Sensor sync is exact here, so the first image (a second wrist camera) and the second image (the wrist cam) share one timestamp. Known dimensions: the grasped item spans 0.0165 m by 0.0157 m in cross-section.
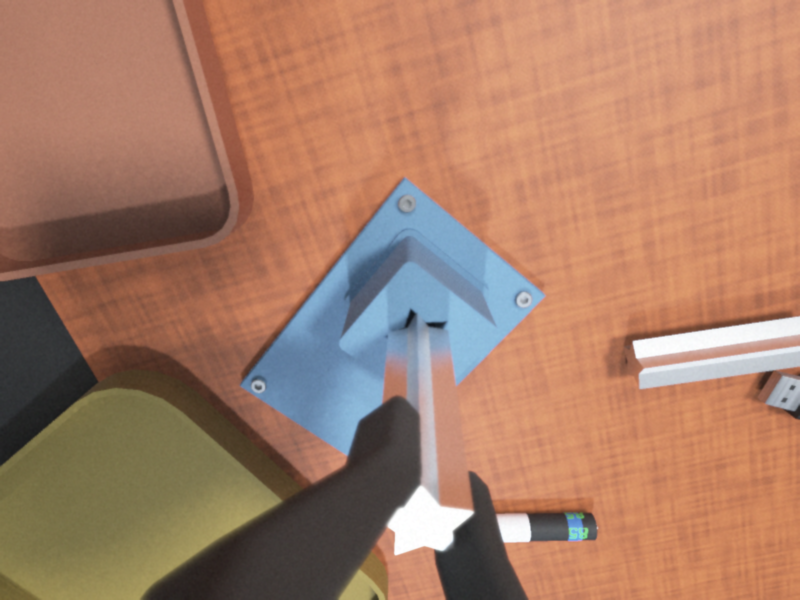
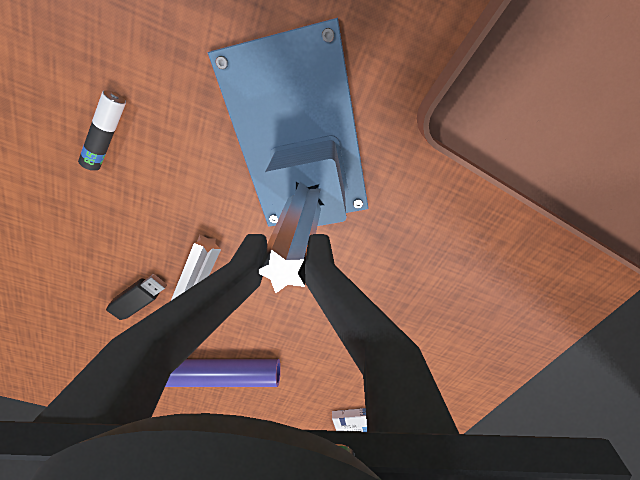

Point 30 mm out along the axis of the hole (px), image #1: (422, 396)

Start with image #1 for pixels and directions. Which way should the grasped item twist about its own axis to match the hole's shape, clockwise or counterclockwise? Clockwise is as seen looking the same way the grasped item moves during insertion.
Counterclockwise

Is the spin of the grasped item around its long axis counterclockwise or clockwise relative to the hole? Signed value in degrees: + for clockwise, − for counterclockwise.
+11
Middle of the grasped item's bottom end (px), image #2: (306, 198)
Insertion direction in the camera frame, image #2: [0.04, -0.54, 0.84]
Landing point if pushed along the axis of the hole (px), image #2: (306, 197)
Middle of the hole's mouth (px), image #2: (306, 197)
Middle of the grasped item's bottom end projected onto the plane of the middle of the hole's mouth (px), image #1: (418, 338)
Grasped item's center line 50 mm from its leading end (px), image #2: (288, 253)

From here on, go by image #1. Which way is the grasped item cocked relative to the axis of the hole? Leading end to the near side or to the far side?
Near side

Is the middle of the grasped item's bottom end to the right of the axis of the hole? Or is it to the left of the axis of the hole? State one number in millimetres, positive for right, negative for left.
0.0

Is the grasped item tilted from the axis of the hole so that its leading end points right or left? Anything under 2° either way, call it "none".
none
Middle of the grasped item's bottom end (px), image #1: (418, 339)
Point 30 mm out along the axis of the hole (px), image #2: (300, 230)
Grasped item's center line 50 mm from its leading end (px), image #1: (421, 473)
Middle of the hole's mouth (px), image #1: (418, 338)

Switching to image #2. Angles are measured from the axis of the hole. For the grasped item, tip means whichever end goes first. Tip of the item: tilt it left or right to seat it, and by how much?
Left by 3°

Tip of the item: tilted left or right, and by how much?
Right by 3°

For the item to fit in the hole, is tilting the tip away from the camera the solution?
No
